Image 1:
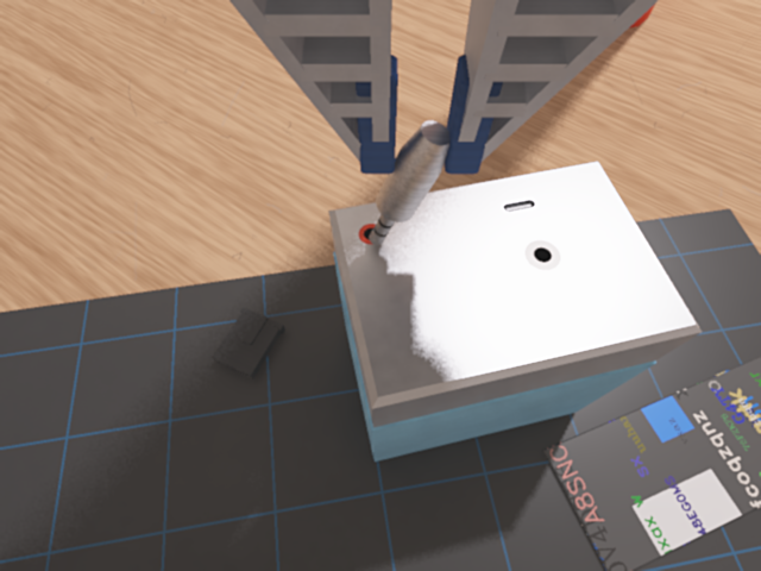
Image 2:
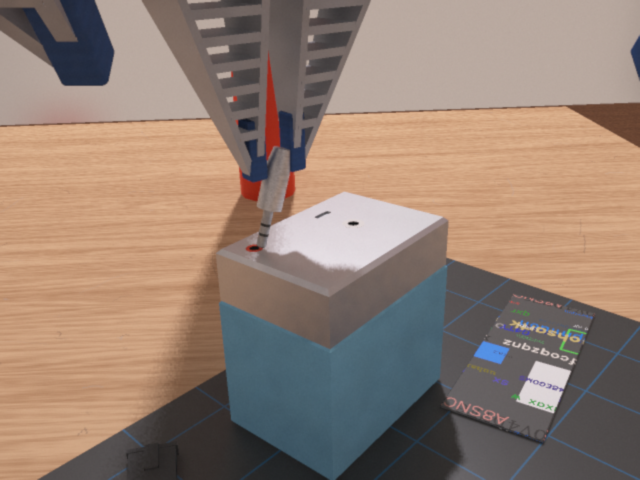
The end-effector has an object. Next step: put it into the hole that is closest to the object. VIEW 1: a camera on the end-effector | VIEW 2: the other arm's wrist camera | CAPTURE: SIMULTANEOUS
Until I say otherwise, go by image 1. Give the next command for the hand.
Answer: Swing the object's top 18° to the left, pivoting on its leading end. Move the object 1.0 mm to the left and 2.6 mm away from the viewer. Then slide it straight in.
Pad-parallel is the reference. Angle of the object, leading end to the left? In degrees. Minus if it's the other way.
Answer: 18
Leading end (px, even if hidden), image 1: (375, 240)
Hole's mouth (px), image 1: (371, 234)
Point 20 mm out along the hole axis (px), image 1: (369, 177)
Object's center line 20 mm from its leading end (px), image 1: (405, 187)
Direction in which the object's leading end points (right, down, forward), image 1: [-0.31, 0.44, 0.84]
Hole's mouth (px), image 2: (254, 248)
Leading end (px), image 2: (260, 246)
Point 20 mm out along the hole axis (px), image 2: (250, 194)
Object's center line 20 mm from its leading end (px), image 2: (272, 191)
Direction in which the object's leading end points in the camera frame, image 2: [-0.22, 0.95, 0.24]
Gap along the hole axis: 1.2 mm
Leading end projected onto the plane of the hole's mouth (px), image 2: (261, 249)
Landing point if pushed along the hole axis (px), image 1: (375, 243)
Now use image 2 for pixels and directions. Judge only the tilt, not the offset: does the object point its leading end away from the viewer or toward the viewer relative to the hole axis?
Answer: Toward
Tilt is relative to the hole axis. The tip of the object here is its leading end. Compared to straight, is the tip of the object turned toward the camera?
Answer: Yes
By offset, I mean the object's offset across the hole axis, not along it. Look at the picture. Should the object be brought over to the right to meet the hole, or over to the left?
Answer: left
